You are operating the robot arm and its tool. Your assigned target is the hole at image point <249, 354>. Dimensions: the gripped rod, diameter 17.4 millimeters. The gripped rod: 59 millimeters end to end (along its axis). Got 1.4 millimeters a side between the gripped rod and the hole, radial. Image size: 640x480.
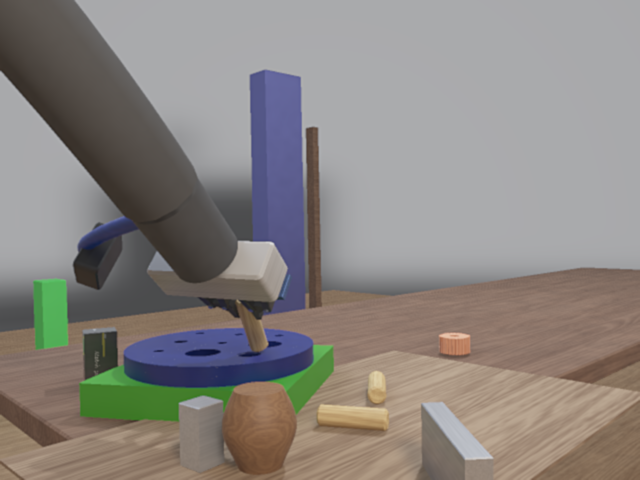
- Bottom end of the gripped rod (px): [259, 347]
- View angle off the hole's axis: 78°
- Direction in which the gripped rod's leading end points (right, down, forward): [0.19, 0.85, 0.49]
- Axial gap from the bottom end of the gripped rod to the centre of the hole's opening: 3.5 mm
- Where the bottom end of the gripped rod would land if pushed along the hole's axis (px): [259, 350]
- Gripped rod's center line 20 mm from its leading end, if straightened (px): [259, 326]

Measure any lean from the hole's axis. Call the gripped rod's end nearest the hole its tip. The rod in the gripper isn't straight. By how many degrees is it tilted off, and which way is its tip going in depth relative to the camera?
27°, tip away from the camera

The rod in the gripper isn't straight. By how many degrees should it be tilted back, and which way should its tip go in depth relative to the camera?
27°, tip toward the camera

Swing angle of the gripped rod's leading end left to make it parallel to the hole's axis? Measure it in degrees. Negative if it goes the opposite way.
13

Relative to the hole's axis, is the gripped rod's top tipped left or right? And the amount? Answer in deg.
13° left

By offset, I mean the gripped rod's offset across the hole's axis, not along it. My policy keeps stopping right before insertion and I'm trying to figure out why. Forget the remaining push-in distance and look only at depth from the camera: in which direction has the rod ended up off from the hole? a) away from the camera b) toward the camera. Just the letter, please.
a

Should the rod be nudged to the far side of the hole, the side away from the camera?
No
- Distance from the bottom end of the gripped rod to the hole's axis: 16.8 mm
